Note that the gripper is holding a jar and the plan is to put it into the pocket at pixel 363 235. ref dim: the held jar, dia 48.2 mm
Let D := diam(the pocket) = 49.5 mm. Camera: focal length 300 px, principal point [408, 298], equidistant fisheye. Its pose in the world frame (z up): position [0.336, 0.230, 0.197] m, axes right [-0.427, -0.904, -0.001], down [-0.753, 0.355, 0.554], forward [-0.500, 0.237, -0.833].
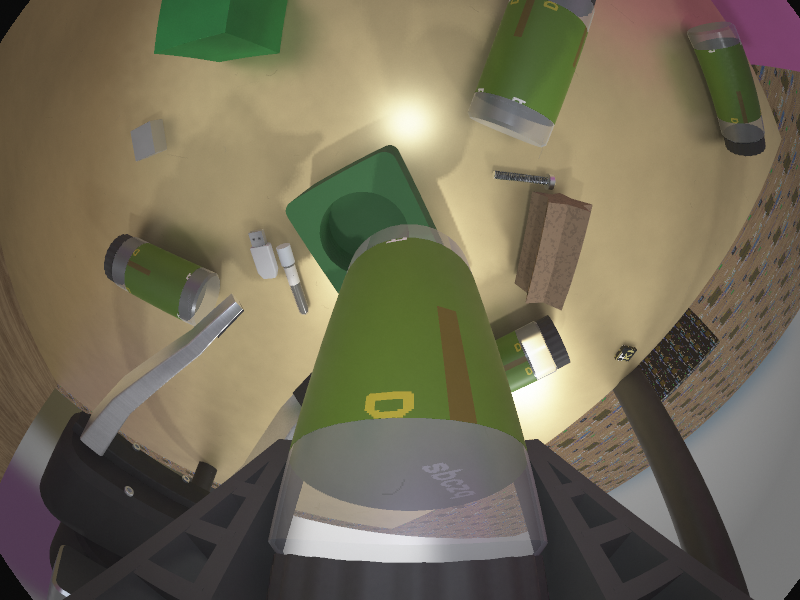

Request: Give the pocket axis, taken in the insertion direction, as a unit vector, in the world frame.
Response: [0.00, 0.00, -1.00]
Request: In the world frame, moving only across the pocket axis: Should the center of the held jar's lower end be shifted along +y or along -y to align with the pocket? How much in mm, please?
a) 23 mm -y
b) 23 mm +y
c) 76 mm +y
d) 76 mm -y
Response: b
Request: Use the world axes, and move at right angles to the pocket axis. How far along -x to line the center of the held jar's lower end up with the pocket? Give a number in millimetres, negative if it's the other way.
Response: -10
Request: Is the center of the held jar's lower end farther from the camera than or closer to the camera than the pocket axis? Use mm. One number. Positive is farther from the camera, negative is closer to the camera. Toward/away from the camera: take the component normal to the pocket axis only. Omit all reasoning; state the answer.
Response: -5
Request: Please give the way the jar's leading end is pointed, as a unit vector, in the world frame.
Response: [0.00, 0.00, -1.00]
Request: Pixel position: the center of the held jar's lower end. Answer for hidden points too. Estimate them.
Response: [409, 280]
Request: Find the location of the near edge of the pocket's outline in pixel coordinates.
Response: [370, 192]
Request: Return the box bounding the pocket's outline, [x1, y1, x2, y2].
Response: [319, 192, 408, 275]
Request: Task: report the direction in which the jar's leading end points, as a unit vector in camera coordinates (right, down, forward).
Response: [0.01, -0.55, 0.83]
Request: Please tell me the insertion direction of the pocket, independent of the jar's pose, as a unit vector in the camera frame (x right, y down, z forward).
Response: [0.00, -0.55, 0.83]
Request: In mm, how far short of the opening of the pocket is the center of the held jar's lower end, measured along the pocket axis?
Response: 49 mm
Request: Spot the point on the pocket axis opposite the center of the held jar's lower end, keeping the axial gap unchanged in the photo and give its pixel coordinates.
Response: [347, 281]
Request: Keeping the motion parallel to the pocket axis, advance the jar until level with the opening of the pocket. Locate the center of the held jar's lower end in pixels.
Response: [409, 234]
